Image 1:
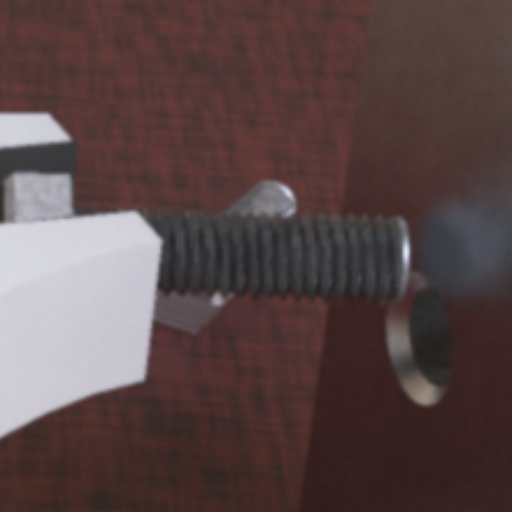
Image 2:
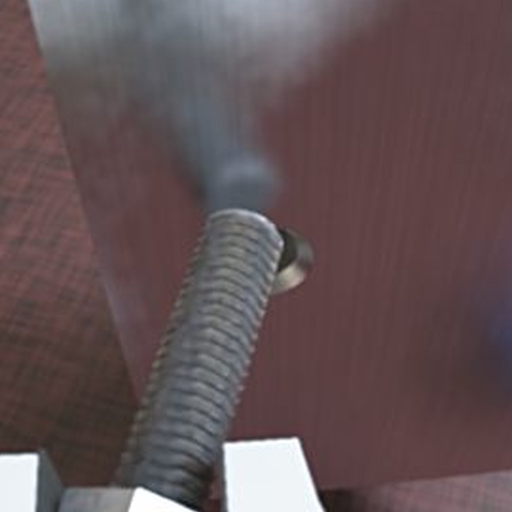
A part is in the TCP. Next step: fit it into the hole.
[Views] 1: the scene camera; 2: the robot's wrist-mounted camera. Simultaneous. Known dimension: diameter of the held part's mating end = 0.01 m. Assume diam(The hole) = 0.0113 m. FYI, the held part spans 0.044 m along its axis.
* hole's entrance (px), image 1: (419, 338)
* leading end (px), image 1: (400, 260)
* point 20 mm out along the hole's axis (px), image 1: (258, 359)
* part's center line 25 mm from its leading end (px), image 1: (174, 252)
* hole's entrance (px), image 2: (256, 263)
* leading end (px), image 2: (243, 235)
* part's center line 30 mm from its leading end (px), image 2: (171, 459)
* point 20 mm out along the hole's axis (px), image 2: (269, 397)
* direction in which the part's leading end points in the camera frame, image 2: [0.26, -0.82, 0.52]
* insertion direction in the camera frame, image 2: [-0.06, -0.83, 0.56]
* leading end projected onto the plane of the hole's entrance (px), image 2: (241, 217)
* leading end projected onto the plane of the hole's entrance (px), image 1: (424, 257)

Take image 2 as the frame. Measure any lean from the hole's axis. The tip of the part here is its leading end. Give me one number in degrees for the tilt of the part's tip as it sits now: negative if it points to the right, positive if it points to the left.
-18°

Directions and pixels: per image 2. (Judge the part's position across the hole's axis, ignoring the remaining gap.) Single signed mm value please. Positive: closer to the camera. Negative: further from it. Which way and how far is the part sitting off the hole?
9.3

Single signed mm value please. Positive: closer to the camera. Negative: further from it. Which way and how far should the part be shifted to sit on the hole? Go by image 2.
-9.3

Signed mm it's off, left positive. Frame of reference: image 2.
1.3 mm

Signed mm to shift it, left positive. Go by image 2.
-1.3 mm

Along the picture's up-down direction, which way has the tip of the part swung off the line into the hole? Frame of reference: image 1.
Downward

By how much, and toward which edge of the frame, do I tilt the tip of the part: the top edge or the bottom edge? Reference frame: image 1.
9° toward the top edge
